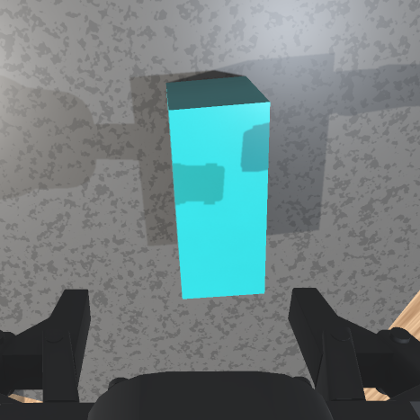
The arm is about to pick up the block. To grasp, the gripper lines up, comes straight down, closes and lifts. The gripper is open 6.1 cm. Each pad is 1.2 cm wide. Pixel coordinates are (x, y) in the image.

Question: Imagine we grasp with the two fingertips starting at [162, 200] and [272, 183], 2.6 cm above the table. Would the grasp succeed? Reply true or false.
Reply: true
